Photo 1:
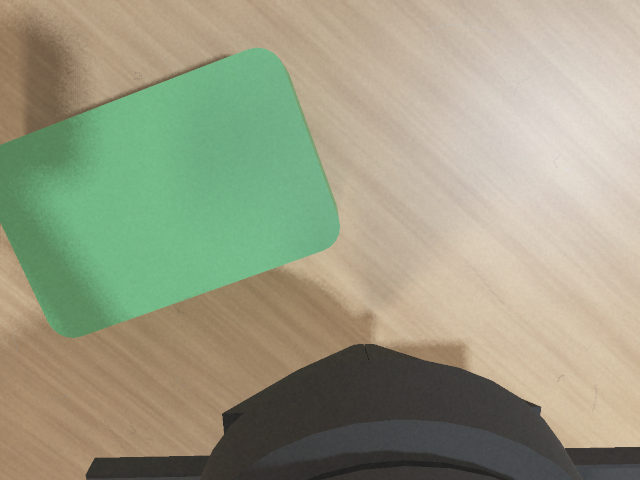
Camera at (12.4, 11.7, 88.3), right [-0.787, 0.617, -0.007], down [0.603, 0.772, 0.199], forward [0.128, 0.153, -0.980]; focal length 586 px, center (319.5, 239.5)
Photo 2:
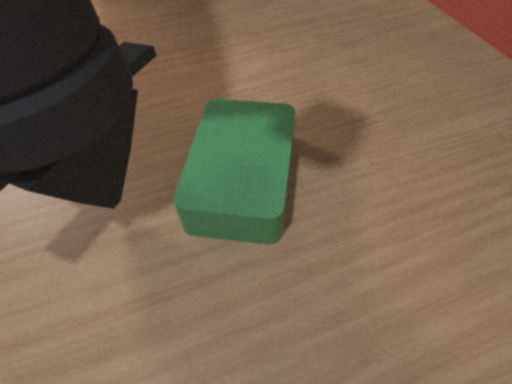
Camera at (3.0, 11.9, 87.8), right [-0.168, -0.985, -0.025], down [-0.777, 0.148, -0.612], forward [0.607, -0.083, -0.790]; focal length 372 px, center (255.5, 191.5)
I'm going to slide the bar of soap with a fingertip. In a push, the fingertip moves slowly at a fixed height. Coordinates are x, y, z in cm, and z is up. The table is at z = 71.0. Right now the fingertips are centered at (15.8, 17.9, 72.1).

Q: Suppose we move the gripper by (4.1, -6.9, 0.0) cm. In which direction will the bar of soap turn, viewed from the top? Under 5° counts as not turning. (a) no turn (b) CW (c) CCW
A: b
